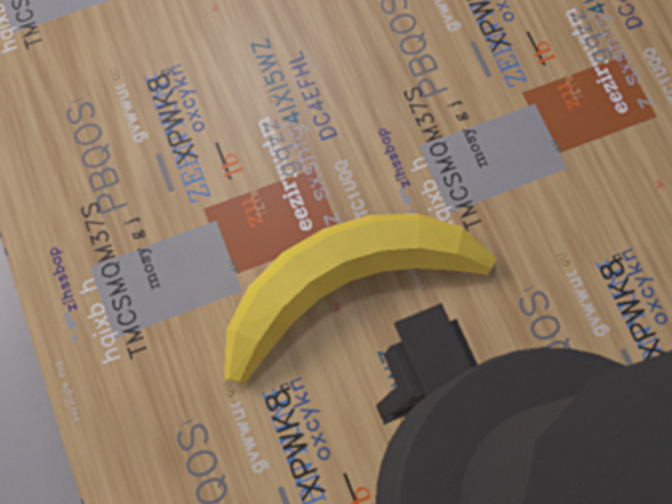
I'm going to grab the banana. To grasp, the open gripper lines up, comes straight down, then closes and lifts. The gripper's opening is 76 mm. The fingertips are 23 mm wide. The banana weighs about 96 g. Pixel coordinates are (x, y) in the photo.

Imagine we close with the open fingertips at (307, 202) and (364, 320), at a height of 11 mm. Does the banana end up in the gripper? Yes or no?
Yes
